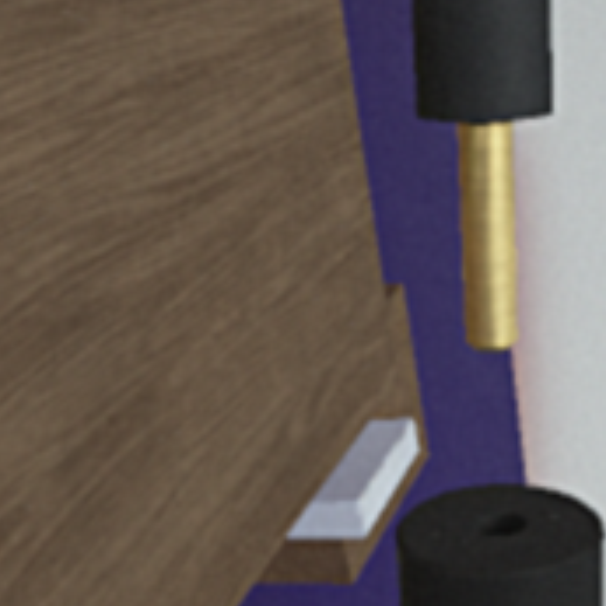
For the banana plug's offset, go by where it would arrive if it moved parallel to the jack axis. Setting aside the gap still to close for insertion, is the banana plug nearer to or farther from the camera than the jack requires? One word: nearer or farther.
nearer
